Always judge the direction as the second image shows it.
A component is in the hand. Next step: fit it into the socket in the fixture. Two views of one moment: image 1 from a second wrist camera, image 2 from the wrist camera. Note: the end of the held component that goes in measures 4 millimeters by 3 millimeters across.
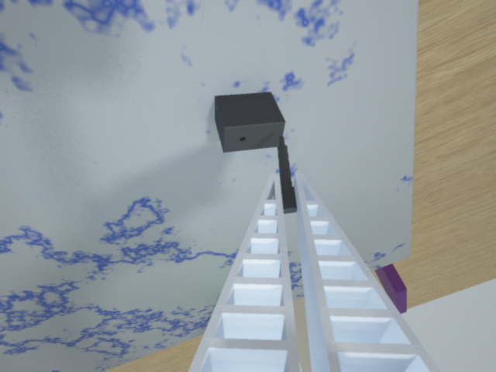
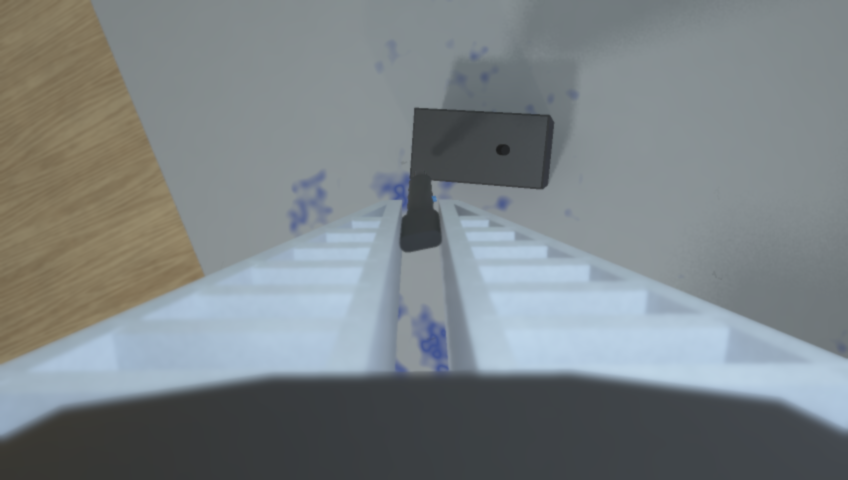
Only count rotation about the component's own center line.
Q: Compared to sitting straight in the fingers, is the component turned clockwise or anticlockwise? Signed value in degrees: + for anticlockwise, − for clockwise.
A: +12
